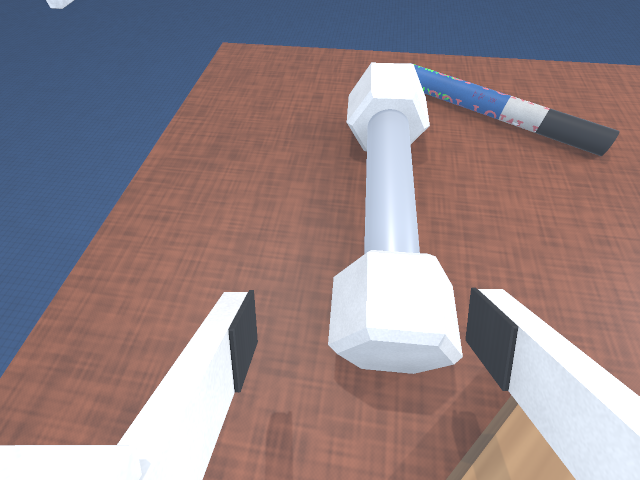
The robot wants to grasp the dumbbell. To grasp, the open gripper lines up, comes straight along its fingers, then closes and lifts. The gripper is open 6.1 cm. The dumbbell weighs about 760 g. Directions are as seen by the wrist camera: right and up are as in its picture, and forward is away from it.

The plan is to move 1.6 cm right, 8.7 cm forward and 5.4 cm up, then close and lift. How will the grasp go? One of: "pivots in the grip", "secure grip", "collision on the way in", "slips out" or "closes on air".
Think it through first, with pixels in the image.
Open fingertips: [314, 182] and [426, 180]
Their height above the table: 1.4 cm
Way in: clear.
The fingers overlap it by 3.9 cm from their tips.
Width at the pads: 2.4 cm
Once gripped, the pads press on it head-on.
Weight: about 760 g
Center of mass: [389, 188]
The pads can hold that.
Answer: secure grip
